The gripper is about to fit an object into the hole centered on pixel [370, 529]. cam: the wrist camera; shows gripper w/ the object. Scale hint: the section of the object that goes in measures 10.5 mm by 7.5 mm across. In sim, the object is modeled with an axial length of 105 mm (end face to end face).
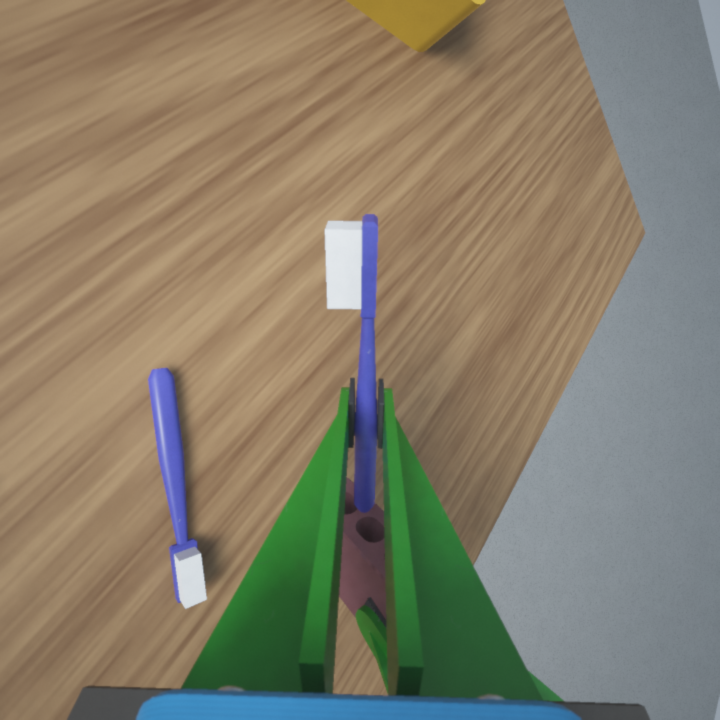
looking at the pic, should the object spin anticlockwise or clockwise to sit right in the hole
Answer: anticlockwise

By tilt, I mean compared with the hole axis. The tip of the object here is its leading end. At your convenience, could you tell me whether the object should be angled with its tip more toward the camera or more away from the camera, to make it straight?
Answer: Toward

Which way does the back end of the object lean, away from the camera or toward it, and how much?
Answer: Toward the camera, 2 degrees.

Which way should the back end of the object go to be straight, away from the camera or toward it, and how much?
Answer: Away from the camera, 2 degrees.

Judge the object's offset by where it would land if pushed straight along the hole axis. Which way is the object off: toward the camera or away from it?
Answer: Away from the camera, 9.5 mm.

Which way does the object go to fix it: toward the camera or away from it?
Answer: Toward the camera, 9.5 mm.

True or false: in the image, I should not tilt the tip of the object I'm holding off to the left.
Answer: True

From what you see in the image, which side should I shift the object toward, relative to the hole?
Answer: The right

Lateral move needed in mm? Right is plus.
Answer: 2.1 mm
